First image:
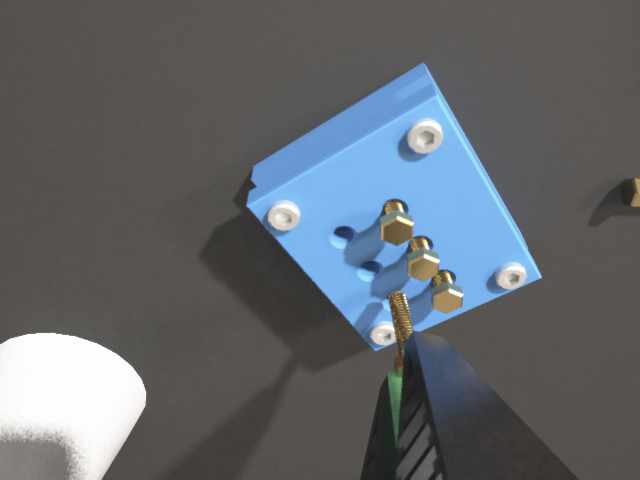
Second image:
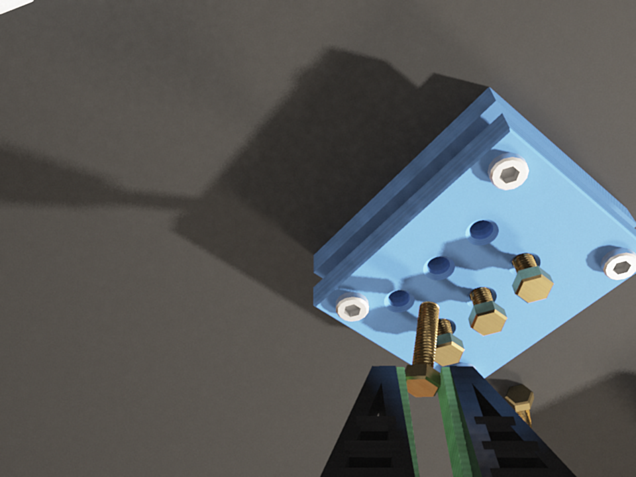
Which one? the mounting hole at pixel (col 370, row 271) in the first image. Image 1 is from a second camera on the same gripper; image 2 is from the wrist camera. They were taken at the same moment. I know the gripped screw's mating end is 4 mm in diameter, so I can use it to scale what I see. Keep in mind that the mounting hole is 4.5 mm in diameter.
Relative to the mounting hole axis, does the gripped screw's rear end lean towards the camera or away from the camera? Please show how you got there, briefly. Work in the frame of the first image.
If it were straight, the gripped screw would be seen about 43° from end-on
It's seen about 57° from end-on
Its rear end leans 57 - 43 = 14° away from the camera, so its tip points towards the camera
Final answer: away

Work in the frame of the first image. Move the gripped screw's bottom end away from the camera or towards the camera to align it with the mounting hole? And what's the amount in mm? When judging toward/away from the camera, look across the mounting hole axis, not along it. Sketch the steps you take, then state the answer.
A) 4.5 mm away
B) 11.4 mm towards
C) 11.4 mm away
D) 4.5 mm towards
The first image: tip at (396,295), mounting hole at (370,271)
The second image: tip at (429,307), mounting hole at (439,268)
Let g be the gap along the axis, d the offset away from the first image's camera, and s the offset to the right in the first image
s ≈ 4.9 mm
In the first image it looks 5.9 mm out along the axis: 0.64 g + 0.77 d - 0.02 s = 5.9
In the second image it looks -3.5 mm across the axis (right is positive): -0.98 d + 0.18 s = -3.5
Solving: g = 4.0 mm, d = 4.5 mm
Final answer: D

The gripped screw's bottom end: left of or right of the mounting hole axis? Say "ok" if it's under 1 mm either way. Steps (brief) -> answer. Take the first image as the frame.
Tip at (396,295), mounting hole at (370,271)
Gap along the axis ≈ 4.1 mm
Pushed straight in, it lands at (394,283)
Its miss has a component of 22.2 px right
Scale that way ≈ 4.52 px/mm
Offset = 22.2 / 4.52 = 4.9 mm
Final answer: right

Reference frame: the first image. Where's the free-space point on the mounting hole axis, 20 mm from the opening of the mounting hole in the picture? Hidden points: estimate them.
(377,337)

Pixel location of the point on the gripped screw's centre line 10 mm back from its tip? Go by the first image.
(404,335)

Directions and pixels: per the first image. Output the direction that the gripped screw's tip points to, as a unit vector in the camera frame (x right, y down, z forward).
[-0.09, -0.77, 0.63]

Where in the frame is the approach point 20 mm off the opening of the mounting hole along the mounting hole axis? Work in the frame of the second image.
(456,343)

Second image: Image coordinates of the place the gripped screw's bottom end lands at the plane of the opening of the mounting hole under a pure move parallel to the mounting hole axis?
(426,293)

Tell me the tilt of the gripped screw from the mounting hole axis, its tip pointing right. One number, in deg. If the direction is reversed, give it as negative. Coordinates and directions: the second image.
+14
